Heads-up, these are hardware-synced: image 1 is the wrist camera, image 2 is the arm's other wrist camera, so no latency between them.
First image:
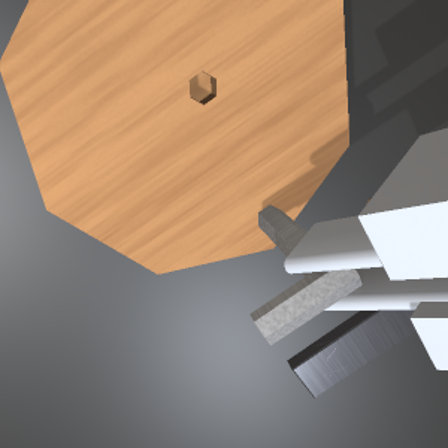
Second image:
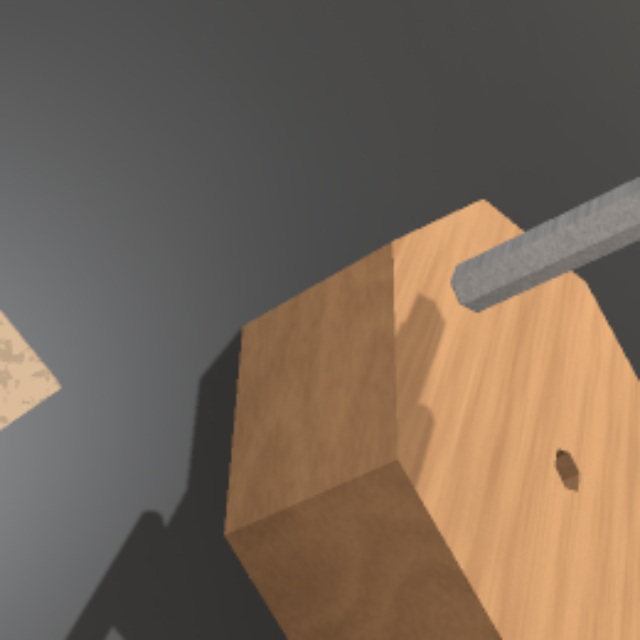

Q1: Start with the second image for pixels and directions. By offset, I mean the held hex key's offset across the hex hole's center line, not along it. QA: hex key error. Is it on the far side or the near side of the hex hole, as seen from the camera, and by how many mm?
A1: Near side, 19.5 mm

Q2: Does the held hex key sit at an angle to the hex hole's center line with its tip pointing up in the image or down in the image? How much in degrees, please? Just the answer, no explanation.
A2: 2° up

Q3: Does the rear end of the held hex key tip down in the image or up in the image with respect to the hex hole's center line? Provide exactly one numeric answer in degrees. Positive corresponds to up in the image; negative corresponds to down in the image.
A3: -2

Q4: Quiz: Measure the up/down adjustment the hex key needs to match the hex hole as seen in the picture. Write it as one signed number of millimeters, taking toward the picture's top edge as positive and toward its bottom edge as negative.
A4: -34.6 mm
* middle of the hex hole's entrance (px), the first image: [203, 88]
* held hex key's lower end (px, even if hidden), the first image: [269, 217]
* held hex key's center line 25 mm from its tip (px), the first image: [294, 241]
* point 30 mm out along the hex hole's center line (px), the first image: [221, 98]
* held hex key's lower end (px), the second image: [464, 290]
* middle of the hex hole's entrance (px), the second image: [567, 470]
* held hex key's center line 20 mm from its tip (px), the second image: [570, 240]
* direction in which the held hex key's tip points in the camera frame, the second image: [-0.83, 0.36, 0.41]
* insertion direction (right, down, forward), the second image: [-0.82, 0.40, 0.40]
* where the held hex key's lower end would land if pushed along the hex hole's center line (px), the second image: [434, 305]
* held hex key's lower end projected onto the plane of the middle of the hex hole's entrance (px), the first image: [264, 212]

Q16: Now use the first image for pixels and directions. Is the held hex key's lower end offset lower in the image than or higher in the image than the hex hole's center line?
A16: lower
